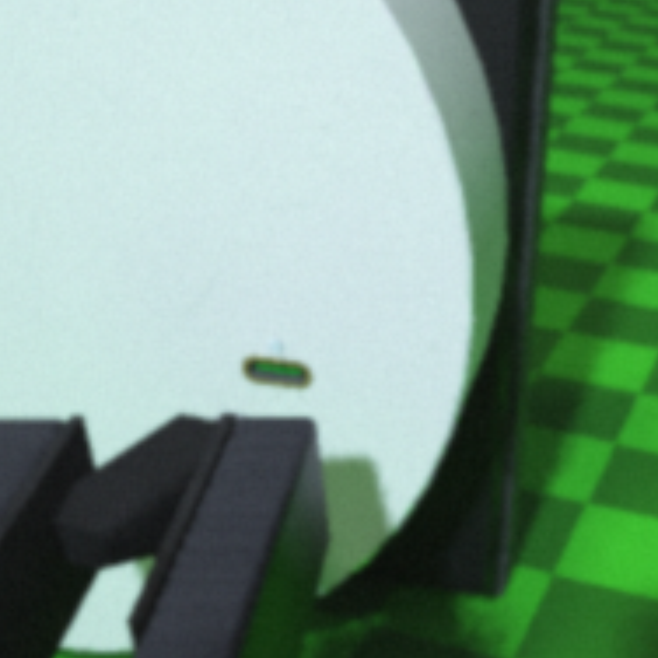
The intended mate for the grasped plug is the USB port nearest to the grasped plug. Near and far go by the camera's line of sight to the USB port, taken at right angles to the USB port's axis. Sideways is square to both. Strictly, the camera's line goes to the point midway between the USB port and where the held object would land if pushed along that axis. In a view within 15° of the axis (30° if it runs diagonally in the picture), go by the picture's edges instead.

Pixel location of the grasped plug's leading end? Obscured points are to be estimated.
(248, 422)
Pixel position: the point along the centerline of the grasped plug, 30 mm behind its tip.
(91, 536)
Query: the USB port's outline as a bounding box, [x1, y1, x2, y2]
[246, 360, 306, 384]
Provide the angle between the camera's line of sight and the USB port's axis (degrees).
33 degrees
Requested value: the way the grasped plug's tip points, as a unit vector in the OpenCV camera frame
[0.38, -0.44, 0.81]
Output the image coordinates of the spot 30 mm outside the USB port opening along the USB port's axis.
(195, 486)
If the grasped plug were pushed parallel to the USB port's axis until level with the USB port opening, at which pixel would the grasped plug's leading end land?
(271, 389)
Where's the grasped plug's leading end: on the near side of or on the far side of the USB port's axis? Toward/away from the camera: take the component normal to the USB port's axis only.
Far side
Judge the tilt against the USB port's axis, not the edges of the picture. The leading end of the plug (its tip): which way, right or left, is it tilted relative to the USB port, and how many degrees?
Right, 13°
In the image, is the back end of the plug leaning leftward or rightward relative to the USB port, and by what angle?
Leftward, 13°
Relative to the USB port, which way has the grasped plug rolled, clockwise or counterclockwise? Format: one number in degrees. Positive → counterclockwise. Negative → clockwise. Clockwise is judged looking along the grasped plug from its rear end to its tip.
5
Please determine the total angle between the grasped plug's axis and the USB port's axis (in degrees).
16 degrees
